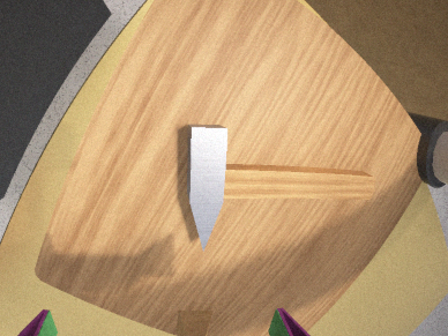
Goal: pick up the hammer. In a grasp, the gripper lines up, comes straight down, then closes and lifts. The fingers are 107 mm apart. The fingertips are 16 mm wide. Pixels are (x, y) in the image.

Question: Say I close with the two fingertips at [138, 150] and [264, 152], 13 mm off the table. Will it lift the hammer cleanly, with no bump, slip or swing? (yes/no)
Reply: yes
